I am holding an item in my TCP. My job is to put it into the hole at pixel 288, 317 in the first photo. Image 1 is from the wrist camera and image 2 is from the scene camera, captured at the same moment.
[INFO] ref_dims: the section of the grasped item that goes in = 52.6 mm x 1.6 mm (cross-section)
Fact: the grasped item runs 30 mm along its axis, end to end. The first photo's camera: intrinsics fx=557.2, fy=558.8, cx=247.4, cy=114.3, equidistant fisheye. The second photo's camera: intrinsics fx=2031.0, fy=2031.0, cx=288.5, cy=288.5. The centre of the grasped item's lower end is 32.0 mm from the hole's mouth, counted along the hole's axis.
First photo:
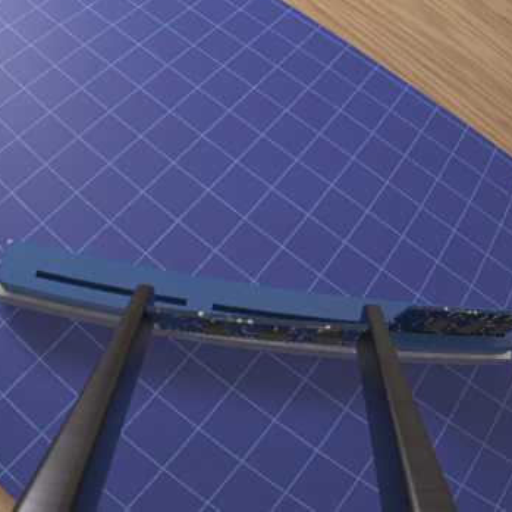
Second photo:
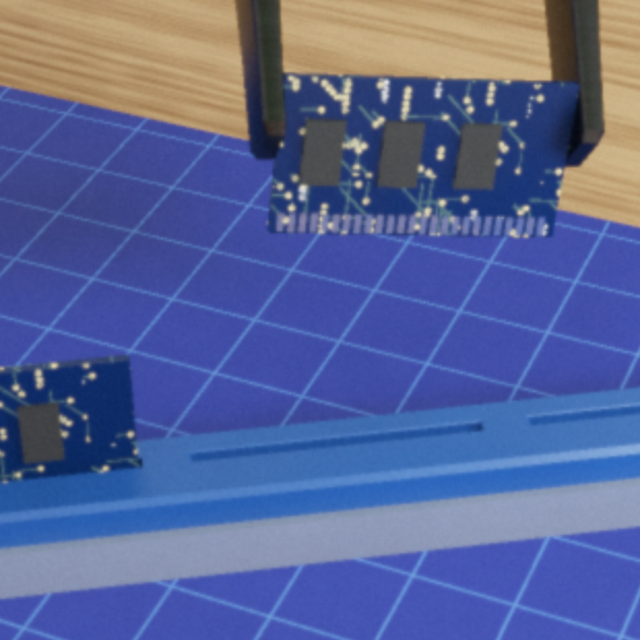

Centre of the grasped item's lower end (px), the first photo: (253, 337)
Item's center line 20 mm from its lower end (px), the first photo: (256, 326)
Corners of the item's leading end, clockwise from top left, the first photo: (164, 324), (343, 340), (343, 345), (163, 330)
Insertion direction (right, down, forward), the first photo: [-0.17, 0.59, 0.79]
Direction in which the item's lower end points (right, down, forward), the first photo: [-0.02, 0.50, 0.86]
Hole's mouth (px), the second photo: (337, 440)
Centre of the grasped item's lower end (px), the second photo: (411, 233)
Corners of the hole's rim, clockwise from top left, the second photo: (190, 452), (479, 421), (482, 429), (191, 460)
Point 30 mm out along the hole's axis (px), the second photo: (336, 308)
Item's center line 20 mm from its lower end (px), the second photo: (425, 132)
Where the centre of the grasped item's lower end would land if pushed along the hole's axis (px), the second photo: (408, 372)
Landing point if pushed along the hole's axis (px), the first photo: (236, 359)

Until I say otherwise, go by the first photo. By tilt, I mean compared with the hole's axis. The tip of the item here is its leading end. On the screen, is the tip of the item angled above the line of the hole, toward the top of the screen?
Yes

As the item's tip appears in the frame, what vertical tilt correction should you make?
Tip tilted down

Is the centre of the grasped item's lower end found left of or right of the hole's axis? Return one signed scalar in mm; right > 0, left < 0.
-18.0

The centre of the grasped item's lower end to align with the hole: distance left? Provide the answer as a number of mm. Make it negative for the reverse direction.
-18.0

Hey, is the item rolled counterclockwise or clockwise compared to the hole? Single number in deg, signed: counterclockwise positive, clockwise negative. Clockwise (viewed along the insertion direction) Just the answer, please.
+1

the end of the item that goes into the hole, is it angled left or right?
right

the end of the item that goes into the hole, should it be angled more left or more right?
left

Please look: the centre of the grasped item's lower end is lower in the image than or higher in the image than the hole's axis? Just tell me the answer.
Lower

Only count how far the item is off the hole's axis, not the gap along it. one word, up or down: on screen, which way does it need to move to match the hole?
up

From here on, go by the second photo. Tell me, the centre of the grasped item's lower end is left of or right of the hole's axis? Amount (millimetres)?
Right, 13.1 mm
